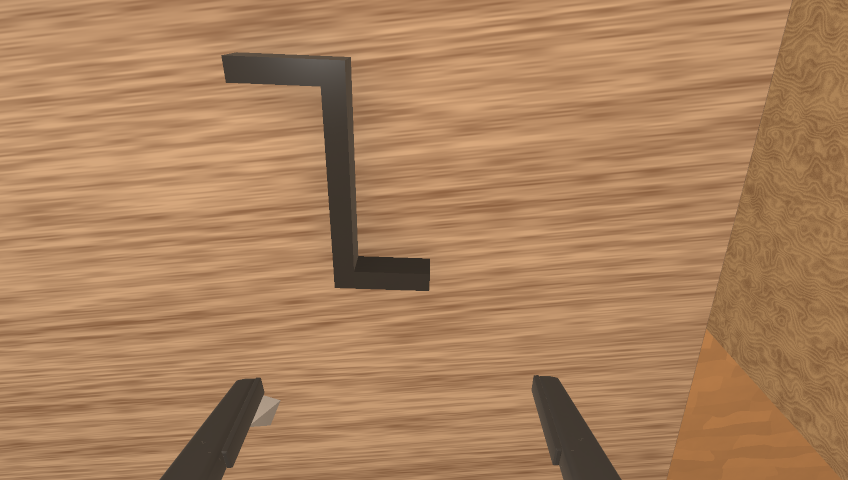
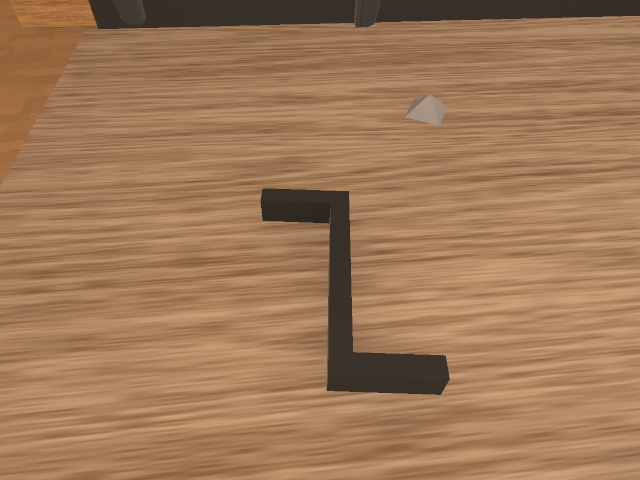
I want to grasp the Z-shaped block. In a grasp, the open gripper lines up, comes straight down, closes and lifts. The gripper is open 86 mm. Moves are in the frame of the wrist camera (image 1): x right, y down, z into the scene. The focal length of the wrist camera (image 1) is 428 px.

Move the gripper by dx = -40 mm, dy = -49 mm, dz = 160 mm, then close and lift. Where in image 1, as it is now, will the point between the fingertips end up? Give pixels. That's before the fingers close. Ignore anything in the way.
[353, 235]

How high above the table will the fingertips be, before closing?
12 mm

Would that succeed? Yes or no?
Yes

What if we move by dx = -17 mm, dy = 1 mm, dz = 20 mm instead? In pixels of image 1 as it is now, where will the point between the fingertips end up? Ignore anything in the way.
[353, 366]

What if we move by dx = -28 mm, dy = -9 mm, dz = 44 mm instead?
[337, 327]

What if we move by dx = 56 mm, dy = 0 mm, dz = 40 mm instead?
[539, 351]

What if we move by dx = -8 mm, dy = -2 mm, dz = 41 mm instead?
[383, 345]
